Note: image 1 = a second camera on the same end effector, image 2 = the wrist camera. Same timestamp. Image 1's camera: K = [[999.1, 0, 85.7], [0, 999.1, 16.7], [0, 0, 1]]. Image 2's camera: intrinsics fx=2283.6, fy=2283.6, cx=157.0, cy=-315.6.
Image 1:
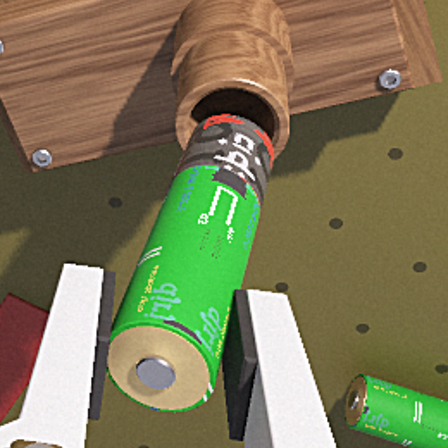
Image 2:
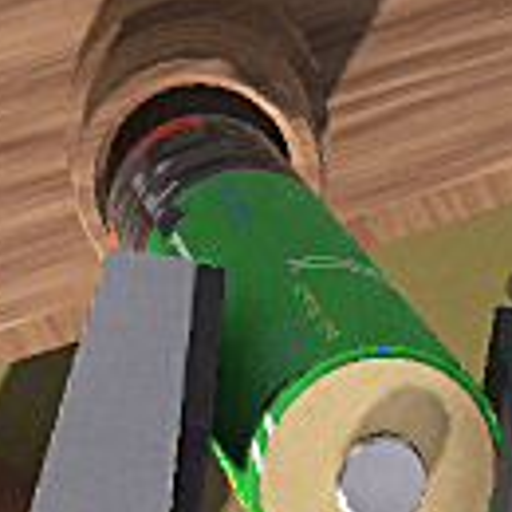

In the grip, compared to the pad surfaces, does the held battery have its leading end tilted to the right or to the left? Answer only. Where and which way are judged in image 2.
Left

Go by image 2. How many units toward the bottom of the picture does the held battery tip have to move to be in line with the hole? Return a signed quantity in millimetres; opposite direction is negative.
0

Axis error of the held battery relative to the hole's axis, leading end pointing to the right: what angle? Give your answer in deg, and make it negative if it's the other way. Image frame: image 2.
-10

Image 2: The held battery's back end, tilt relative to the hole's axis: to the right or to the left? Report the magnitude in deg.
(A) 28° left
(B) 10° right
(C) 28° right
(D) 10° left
B

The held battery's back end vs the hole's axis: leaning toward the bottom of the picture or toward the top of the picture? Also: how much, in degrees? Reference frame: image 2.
Down, 2°
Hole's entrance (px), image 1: (231, 128)
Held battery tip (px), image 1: (231, 151)
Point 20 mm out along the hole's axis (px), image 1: (231, 182)
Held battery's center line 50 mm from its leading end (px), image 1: (178, 306)
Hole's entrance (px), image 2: (199, 179)
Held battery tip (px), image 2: (201, 206)
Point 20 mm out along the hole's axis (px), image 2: (201, 233)
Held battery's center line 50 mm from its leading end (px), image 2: (326, 396)
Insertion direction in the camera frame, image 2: [0.01, -0.03, 1.00]
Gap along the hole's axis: 9 mm
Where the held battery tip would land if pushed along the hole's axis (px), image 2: (200, 182)
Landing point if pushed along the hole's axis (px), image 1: (231, 127)
